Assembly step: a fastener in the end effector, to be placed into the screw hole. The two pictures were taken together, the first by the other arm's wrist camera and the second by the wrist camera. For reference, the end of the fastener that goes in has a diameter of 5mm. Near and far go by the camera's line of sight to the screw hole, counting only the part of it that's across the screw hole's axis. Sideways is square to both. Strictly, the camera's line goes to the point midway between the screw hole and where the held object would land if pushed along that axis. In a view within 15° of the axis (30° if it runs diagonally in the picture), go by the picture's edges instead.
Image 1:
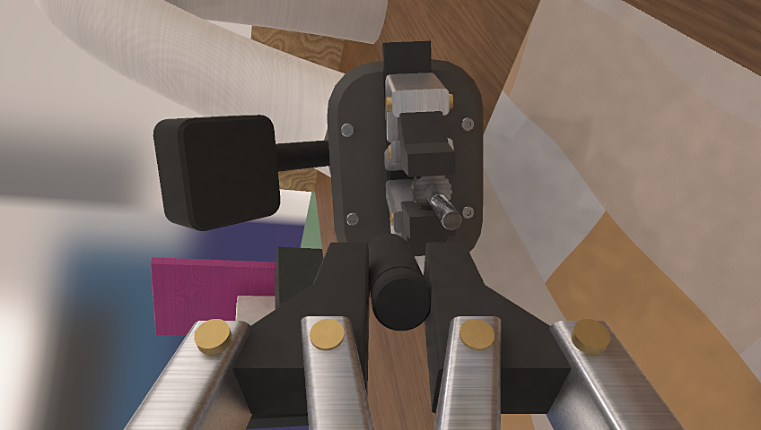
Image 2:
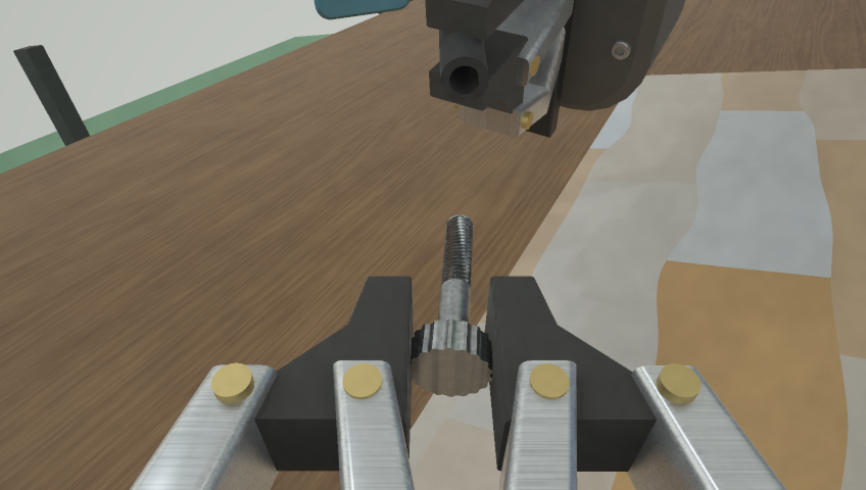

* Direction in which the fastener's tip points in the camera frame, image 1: [0.08, 0.30, -0.95]
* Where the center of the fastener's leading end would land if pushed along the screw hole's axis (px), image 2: [456, 158]
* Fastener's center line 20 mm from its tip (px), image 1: [436, 198]
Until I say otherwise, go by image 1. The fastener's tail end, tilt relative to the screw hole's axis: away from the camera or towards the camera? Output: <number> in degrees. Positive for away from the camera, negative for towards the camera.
-4
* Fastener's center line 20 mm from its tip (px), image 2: [454, 308]
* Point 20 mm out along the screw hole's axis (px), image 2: [469, 137]
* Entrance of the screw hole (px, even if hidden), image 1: [388, 255]
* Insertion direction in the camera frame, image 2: [0.00, -0.68, 0.73]
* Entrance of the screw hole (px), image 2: [464, 80]
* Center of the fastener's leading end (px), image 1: [451, 220]
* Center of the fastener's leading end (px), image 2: [460, 224]
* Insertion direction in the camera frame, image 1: [0.07, 0.22, -0.97]
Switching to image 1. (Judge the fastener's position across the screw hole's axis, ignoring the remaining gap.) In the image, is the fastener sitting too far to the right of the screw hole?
Yes
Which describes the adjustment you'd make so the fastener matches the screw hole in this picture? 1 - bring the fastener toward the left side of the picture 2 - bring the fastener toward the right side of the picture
1
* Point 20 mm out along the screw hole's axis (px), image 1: [380, 230]
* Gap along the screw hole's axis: 21.2 mm
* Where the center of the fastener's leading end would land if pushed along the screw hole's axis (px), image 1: [475, 245]
